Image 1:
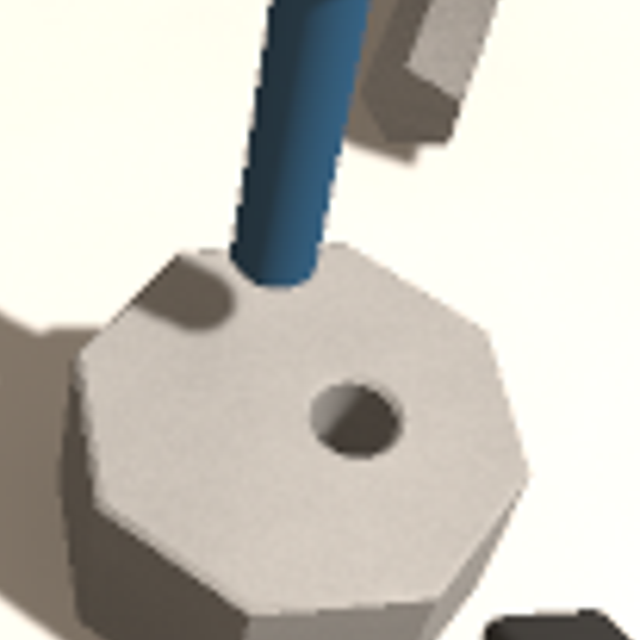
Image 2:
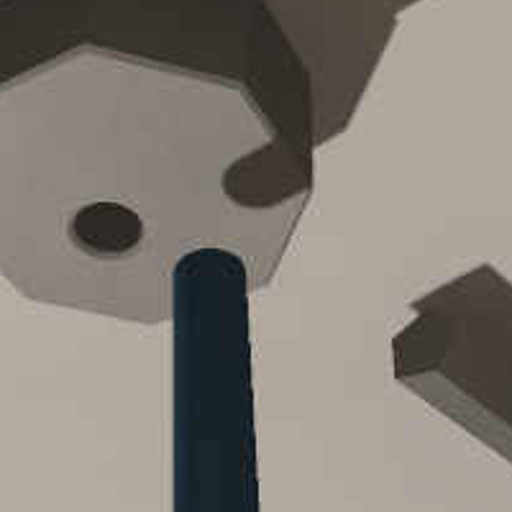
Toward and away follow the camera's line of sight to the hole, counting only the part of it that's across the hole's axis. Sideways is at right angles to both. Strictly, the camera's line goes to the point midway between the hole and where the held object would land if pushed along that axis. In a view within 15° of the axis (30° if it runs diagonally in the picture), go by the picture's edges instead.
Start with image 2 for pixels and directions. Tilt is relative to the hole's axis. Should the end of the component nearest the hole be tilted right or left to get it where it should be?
right
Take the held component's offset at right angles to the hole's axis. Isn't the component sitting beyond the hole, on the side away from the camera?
No
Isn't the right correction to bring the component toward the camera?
No
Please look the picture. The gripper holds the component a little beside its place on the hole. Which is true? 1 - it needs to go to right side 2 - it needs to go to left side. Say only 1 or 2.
2
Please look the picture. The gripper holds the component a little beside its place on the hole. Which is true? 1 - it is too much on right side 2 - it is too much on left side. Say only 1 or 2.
1
